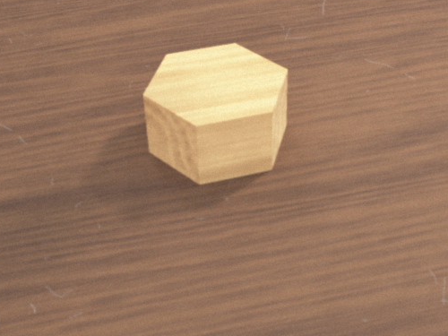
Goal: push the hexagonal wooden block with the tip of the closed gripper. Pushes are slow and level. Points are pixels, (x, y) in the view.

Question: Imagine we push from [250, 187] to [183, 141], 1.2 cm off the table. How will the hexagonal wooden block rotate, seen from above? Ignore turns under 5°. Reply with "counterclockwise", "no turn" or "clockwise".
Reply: clockwise
